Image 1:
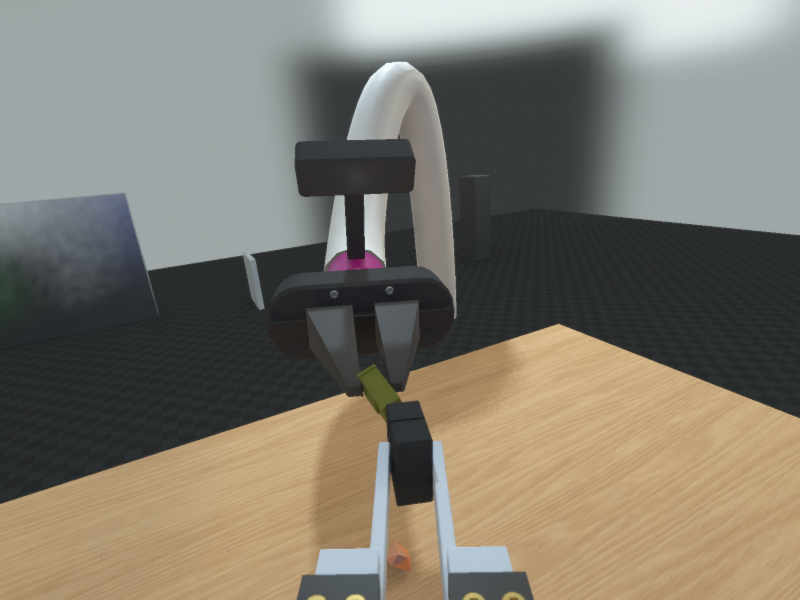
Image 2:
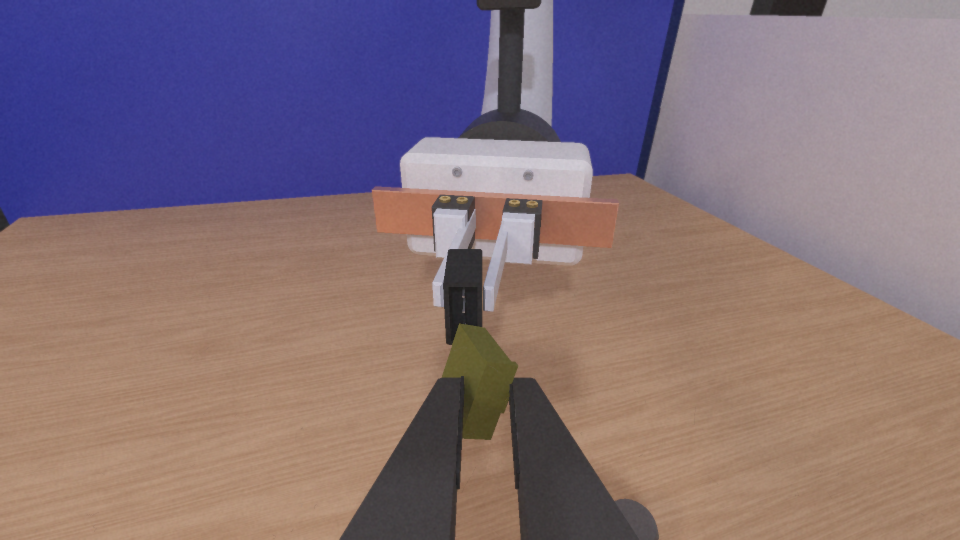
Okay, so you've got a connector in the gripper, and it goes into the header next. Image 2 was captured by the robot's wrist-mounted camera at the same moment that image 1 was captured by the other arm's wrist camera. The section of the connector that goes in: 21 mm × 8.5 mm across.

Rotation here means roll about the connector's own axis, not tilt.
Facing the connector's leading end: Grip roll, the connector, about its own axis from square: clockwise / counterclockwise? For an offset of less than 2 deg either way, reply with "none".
counterclockwise
